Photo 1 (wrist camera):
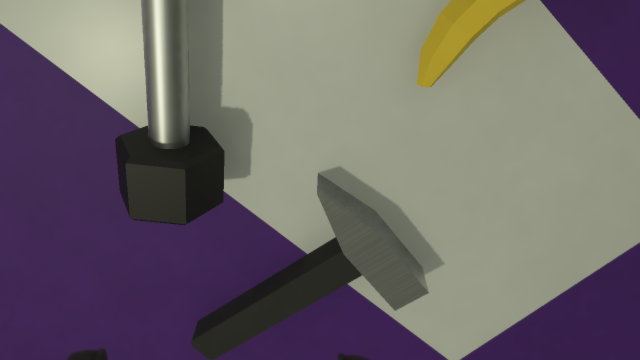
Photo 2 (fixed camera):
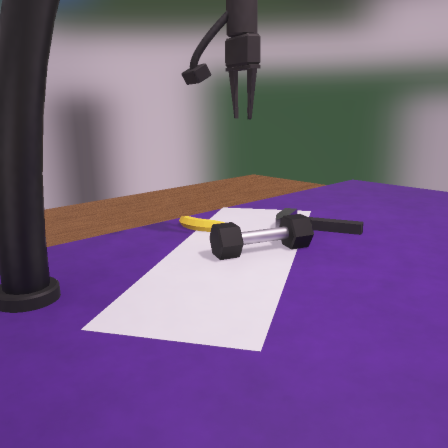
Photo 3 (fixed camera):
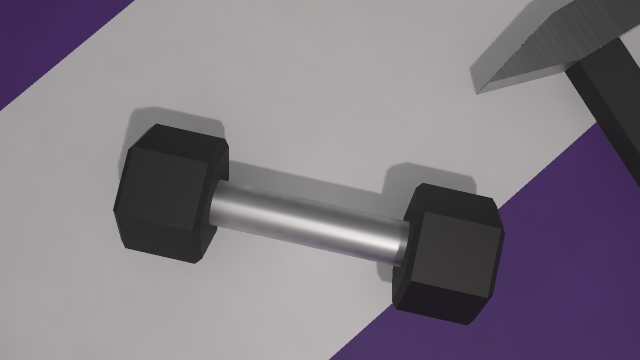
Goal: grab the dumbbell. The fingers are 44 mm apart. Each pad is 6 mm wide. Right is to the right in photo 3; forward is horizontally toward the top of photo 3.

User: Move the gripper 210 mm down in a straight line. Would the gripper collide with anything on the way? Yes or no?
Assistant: No
